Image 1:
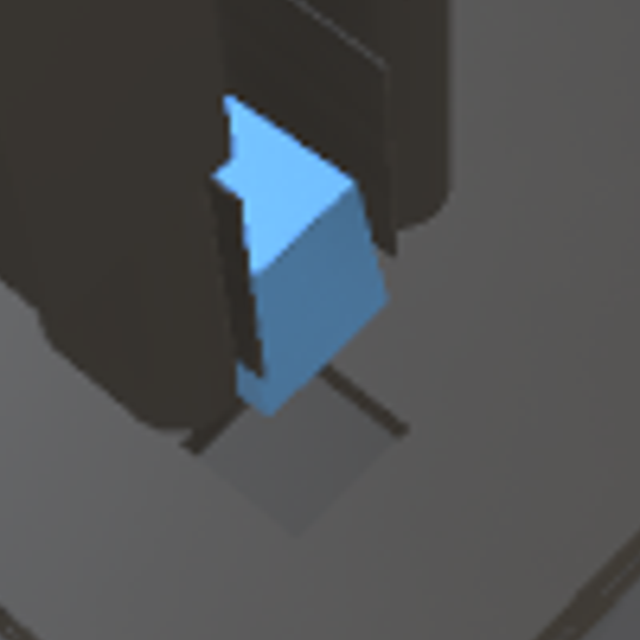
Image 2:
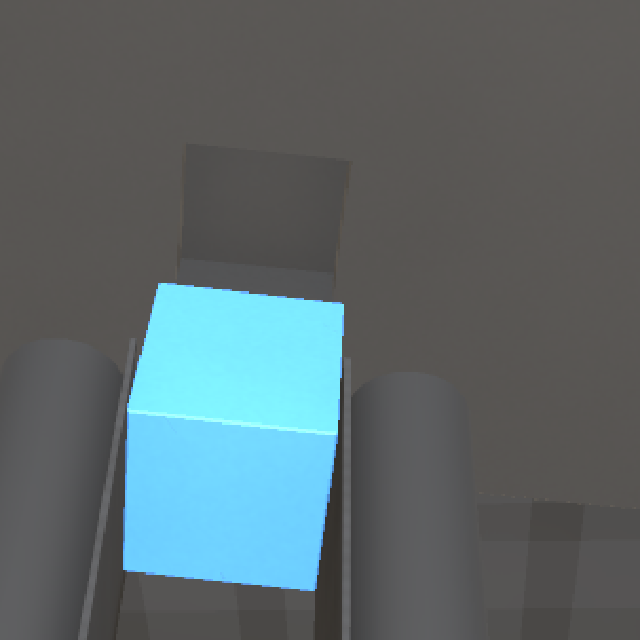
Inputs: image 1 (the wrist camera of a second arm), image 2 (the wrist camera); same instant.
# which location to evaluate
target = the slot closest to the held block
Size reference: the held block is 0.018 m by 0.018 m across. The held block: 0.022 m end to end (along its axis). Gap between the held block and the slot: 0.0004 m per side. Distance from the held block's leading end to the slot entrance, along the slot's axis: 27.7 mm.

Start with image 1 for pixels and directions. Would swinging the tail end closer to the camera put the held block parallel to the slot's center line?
yes
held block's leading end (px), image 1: [269, 315]
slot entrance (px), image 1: [294, 435]
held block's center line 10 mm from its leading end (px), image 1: [251, 264]
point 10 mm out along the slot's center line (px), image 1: [286, 394]
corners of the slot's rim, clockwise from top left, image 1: [179, 443], [293, 335], [410, 428], [296, 539]
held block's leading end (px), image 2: [244, 370]
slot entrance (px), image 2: [260, 225]
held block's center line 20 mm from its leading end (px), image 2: [227, 489]
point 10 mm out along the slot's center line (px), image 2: [255, 273]
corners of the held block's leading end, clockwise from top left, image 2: [159, 281], [344, 303], [323, 453], [152, 433]
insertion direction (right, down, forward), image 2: [0.03, -0.69, 0.73]
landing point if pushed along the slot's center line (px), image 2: [259, 224]
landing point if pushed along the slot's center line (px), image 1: [293, 436]
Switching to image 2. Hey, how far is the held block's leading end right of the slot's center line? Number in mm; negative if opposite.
0
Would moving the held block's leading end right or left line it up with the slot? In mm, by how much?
0 mm
